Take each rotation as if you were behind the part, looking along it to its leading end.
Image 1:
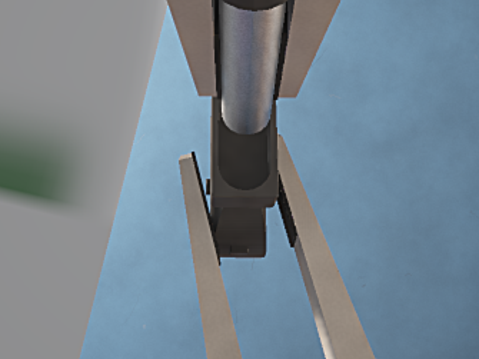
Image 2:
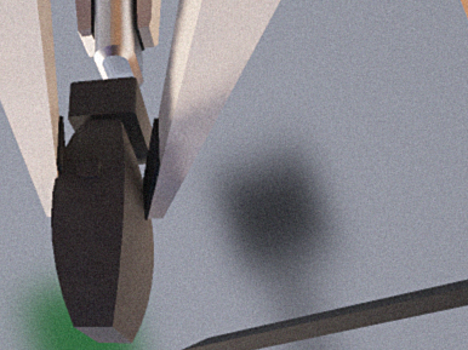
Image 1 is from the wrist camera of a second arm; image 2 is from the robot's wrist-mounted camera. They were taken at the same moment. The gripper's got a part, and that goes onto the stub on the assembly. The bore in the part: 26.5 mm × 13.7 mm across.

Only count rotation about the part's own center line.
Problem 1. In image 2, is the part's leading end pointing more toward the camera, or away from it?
away
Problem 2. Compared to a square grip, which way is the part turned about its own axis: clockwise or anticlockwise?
anticlockwise
